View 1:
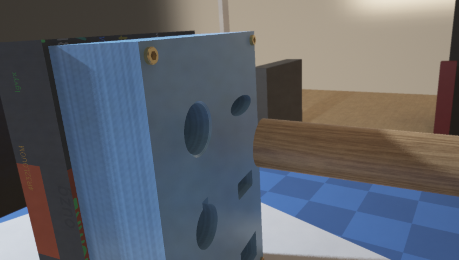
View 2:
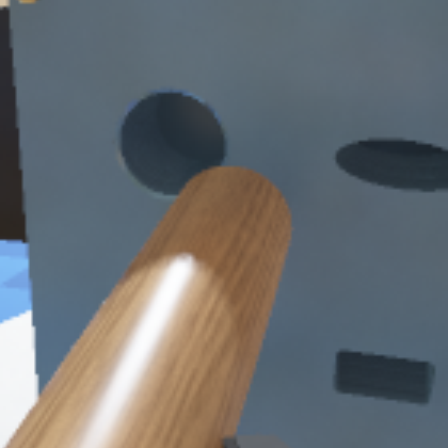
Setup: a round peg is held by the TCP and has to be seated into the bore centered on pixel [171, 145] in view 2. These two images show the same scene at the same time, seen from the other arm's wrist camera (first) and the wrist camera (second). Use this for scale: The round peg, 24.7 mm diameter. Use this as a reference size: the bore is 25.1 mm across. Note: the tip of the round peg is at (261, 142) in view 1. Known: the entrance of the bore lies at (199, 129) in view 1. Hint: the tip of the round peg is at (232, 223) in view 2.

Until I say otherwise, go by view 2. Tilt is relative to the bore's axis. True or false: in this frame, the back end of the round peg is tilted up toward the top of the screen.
False

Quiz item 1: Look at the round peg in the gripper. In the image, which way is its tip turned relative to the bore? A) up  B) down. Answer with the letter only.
A

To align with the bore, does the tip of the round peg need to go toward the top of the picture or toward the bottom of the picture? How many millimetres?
Up, 9 mm
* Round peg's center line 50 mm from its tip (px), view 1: (367, 155)
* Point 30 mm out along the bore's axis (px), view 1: (258, 133)
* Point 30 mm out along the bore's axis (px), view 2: (141, 173)
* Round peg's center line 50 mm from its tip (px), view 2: (187, 320)
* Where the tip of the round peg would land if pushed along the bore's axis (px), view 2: (247, 194)
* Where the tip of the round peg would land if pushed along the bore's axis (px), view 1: (217, 139)
